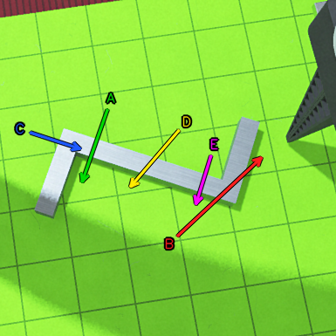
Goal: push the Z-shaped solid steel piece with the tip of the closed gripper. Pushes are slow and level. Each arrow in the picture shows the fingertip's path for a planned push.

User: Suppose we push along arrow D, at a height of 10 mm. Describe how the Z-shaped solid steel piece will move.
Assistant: It slides along with almost no turn.
